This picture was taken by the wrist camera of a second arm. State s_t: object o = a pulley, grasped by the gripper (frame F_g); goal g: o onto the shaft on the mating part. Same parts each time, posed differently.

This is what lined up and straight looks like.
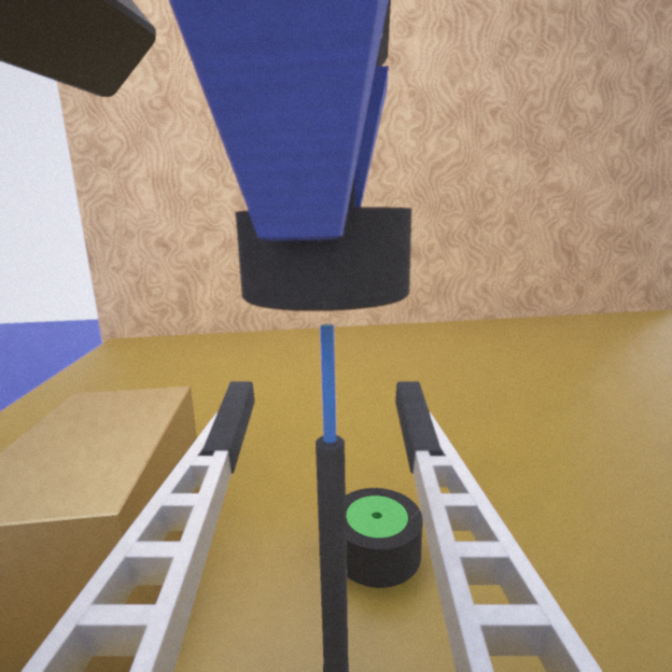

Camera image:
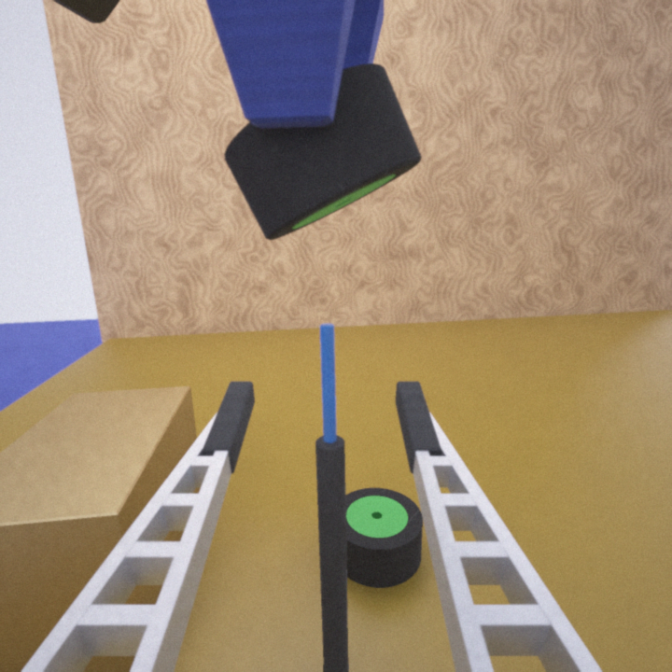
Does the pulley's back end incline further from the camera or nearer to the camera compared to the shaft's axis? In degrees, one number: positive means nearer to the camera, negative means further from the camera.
-2
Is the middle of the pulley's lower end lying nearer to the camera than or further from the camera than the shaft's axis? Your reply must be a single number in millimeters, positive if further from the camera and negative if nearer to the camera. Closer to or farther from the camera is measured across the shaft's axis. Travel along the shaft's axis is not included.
2.4
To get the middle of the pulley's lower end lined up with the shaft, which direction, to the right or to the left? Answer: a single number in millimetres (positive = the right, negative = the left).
-5.0

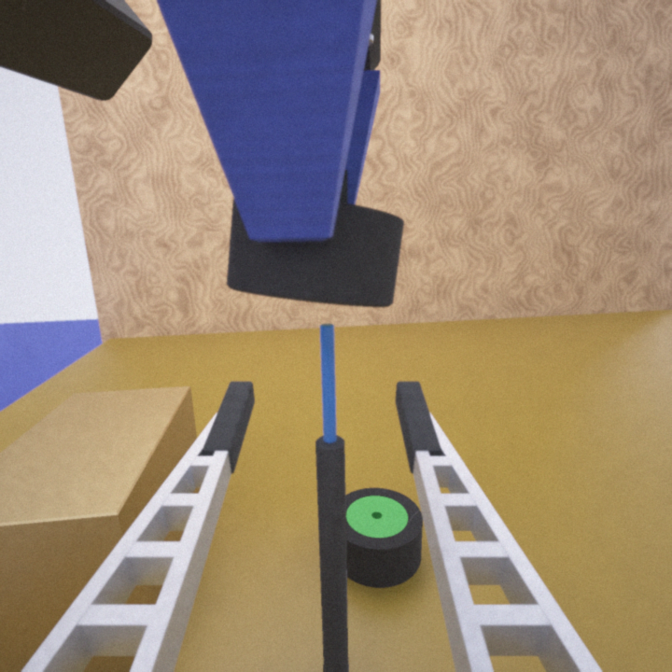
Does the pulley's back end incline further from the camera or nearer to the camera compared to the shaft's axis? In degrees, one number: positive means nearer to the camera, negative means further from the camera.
-6
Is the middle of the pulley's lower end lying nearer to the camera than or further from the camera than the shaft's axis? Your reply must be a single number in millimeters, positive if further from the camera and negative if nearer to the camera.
0.5
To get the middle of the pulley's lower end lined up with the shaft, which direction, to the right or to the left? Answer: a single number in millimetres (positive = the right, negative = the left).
4.2
